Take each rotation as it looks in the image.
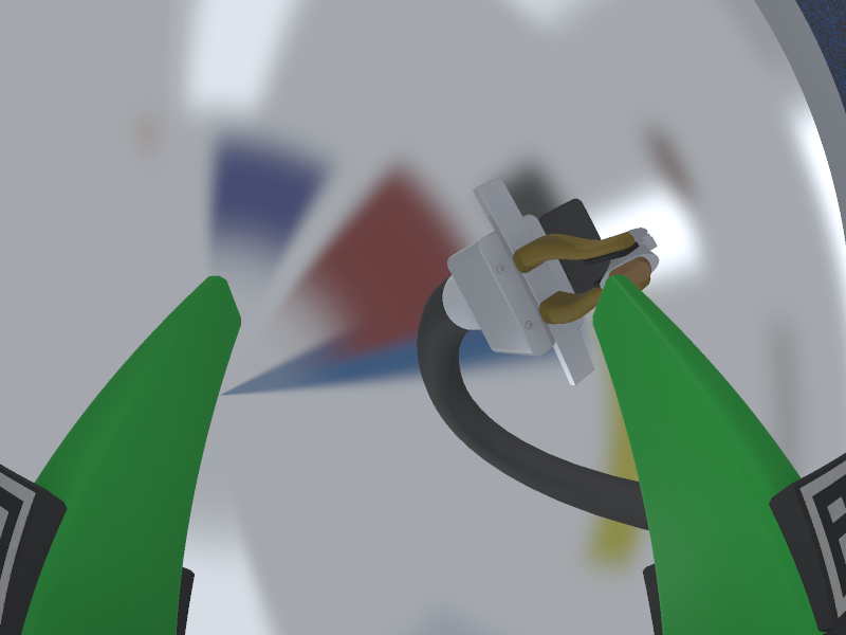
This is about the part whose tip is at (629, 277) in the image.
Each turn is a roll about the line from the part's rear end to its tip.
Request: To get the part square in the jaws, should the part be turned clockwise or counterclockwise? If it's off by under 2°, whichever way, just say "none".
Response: Clockwise
